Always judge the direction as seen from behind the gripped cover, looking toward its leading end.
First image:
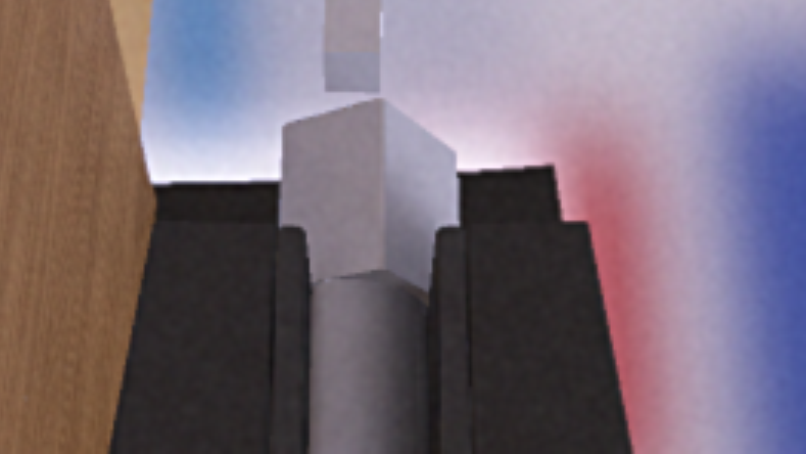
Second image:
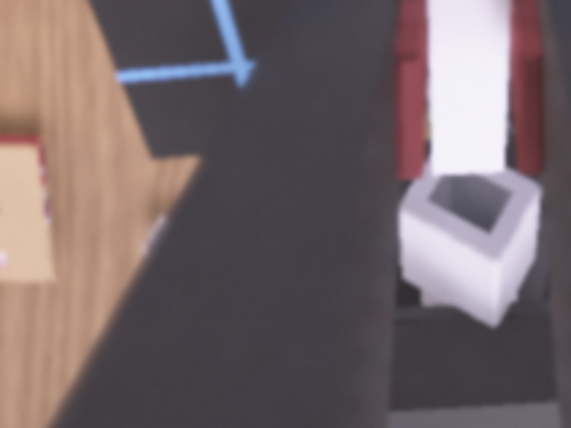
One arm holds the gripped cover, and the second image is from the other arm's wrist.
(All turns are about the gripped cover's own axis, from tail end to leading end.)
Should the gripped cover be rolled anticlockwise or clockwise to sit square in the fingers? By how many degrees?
clockwise, 32 degrees

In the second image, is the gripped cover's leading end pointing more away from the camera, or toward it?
toward

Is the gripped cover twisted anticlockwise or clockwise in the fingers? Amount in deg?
anticlockwise, 32 degrees
